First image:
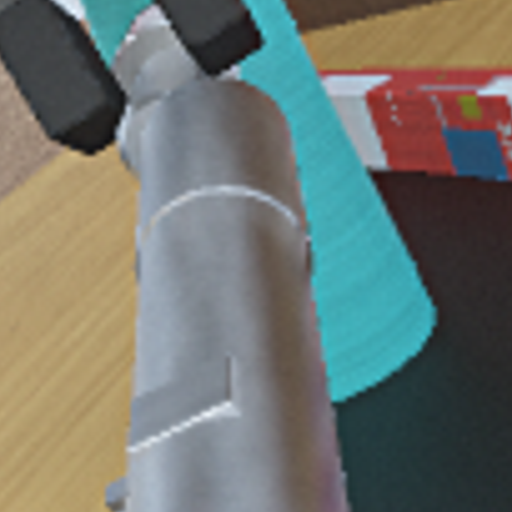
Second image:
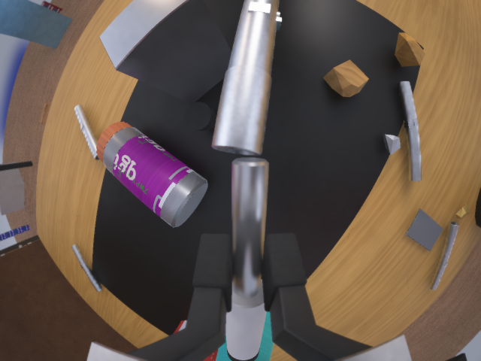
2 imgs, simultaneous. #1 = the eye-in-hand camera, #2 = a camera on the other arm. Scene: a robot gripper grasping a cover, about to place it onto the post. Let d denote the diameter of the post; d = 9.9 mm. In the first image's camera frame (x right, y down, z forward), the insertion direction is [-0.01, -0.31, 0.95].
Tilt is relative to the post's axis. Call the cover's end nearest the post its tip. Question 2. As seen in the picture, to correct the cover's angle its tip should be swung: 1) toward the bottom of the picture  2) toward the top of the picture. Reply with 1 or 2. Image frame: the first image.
1
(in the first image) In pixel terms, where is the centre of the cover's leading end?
(217, 145)
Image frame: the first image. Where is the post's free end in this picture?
(169, 142)
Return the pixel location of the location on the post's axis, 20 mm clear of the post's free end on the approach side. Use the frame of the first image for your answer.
(166, 182)
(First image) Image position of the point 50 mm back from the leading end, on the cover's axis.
(235, 491)
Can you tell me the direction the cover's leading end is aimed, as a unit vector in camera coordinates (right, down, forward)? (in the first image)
[-0.01, -0.55, 0.84]
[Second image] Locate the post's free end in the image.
(250, 159)
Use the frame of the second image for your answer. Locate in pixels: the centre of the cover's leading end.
(236, 151)
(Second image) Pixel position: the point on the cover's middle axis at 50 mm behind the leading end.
(258, 17)
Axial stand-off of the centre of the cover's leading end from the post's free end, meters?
0.0018 m
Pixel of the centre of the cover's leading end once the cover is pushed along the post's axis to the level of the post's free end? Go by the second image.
(236, 158)
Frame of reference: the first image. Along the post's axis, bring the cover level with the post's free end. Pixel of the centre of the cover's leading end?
(216, 142)
